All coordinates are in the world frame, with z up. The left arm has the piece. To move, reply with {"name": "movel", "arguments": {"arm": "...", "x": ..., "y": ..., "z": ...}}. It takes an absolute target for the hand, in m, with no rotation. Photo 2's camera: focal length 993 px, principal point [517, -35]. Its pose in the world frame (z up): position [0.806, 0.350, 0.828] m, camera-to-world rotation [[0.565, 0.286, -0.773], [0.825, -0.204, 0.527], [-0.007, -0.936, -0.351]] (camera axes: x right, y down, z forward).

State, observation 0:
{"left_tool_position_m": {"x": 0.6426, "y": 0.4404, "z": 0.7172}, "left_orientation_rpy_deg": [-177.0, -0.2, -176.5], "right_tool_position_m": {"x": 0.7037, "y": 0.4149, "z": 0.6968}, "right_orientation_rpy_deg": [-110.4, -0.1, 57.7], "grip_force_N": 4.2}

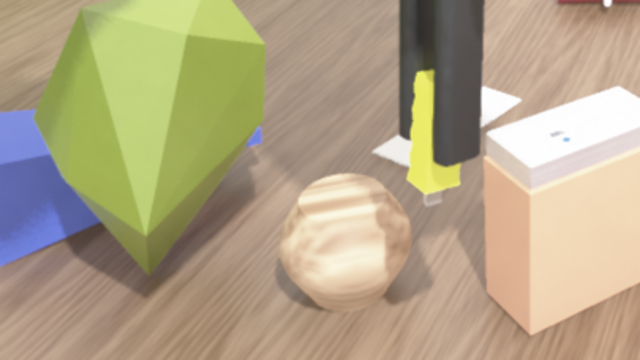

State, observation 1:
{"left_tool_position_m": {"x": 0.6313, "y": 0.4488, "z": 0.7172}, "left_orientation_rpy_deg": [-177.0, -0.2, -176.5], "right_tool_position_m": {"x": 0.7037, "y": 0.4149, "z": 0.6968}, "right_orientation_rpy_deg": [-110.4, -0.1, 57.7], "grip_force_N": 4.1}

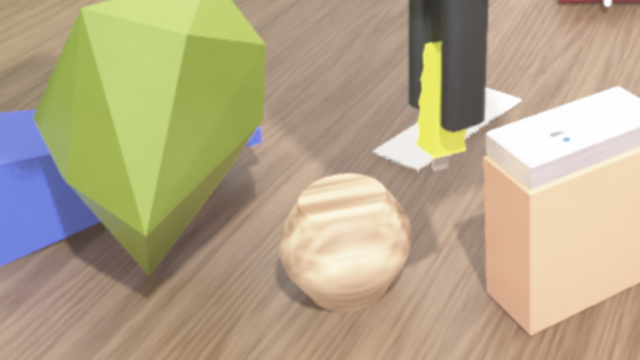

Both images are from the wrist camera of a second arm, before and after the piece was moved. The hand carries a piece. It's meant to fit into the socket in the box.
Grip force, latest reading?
4.1 N
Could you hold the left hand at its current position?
{"name": "movel", "arguments": {"arm": "left", "x": 0.6313, "y": 0.4488, "z": 0.7172}}
